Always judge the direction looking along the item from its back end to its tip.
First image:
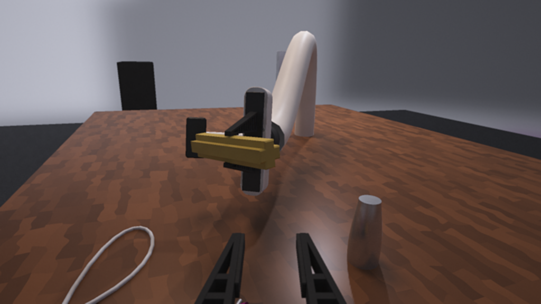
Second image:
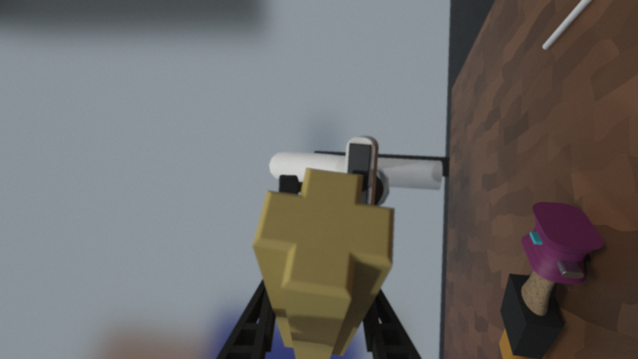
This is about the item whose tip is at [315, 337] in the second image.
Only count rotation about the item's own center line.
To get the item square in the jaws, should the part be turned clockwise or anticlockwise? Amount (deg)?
Anticlockwise, 8°
